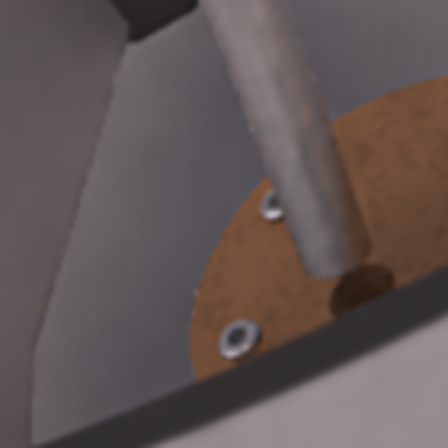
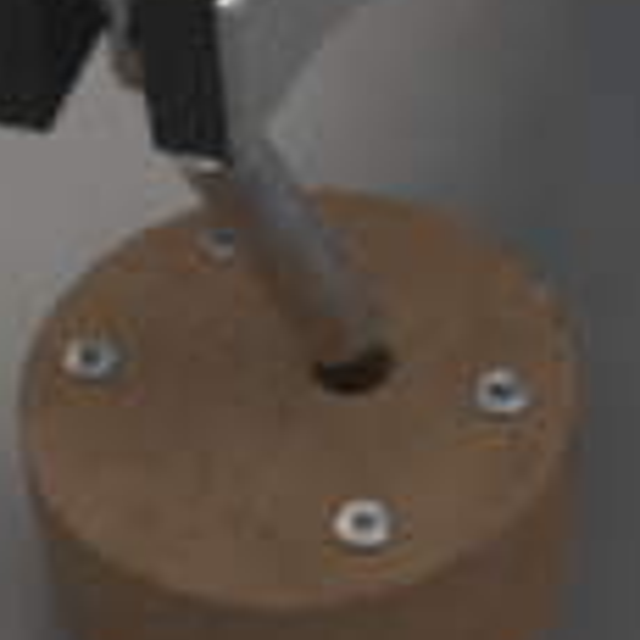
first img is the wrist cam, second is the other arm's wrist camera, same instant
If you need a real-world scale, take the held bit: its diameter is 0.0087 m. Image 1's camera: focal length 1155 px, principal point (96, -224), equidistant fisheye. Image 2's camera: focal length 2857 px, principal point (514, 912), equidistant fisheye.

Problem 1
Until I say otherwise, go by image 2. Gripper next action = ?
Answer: Tilt the held bit's upper end 17° right and 10° farther from the camera, pivoting on its lower end. Shift the held bit 0.5 mm right and 0.9 mm farther from the camera. Then push it straight in.
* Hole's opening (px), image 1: (361, 294)
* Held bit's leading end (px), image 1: (339, 261)
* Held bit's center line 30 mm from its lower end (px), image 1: (258, 40)
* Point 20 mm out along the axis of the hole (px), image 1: (280, 198)
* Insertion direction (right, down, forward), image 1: [0.57, 0.77, 0.30]
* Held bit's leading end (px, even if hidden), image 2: (344, 333)
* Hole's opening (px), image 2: (351, 364)
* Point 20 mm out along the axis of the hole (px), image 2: (342, 231)
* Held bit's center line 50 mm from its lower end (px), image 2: (160, 61)
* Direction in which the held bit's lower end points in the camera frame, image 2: [0.28, 0.32, 0.91]
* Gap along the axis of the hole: 5.9 mm
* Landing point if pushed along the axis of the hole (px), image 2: (347, 370)
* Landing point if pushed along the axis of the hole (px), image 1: (361, 287)
